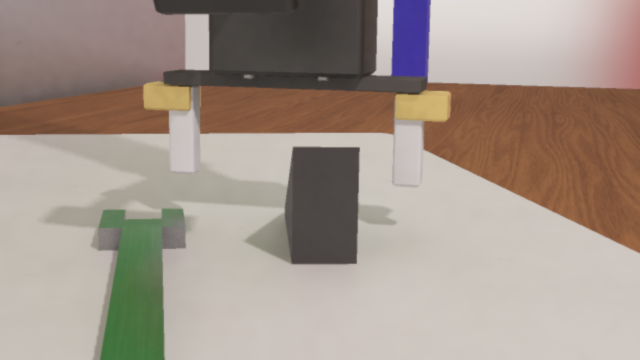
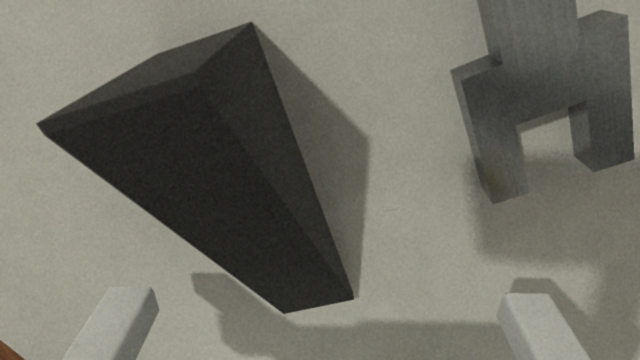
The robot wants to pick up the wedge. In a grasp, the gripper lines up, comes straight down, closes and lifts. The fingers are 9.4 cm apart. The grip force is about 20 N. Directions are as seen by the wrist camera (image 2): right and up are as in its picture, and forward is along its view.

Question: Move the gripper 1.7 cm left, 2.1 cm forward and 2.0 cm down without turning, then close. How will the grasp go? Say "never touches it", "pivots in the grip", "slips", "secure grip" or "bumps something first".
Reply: never touches it
